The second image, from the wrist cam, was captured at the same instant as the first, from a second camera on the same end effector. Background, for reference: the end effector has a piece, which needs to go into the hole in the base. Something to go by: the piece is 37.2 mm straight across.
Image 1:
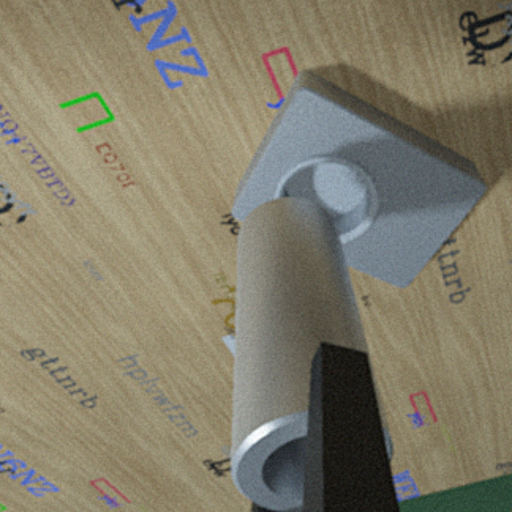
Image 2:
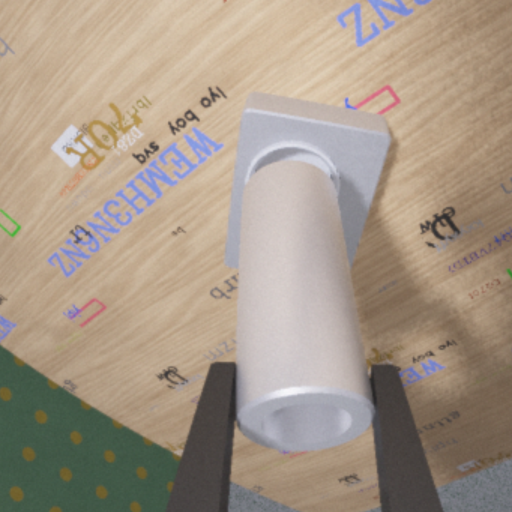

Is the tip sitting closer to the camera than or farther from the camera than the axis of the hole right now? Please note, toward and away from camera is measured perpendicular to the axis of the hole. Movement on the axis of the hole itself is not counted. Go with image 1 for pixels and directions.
closer

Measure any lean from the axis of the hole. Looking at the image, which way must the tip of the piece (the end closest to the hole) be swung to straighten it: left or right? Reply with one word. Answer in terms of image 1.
right

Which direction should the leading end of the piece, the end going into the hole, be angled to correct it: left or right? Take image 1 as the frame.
right

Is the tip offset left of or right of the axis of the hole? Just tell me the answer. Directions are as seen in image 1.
left

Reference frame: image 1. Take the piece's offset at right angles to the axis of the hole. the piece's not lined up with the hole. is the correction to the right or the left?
to the right

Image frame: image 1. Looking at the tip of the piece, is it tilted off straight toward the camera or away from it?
Away

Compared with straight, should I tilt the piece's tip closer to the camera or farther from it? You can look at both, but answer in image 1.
Closer to the camera.

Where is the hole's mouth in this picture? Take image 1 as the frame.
[327, 204]

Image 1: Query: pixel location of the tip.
[289, 241]

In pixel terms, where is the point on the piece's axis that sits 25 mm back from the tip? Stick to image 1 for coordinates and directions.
[293, 281]

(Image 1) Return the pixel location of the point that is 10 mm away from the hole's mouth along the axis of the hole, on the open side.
[328, 216]

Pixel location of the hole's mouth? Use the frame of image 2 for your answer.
[292, 186]

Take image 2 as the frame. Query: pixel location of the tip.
[289, 199]

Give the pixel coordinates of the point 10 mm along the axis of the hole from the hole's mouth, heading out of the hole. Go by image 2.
[291, 198]

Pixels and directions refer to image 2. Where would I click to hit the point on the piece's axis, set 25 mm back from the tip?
[292, 242]

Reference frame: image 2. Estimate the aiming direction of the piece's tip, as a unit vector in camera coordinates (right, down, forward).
[-0.14, -0.65, 0.74]

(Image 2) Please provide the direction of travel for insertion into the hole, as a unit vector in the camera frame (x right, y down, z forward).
[-0.07, -0.60, 0.80]

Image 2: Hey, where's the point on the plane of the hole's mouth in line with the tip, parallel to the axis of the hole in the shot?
[293, 156]

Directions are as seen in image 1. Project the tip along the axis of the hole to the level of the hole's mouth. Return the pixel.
[292, 193]
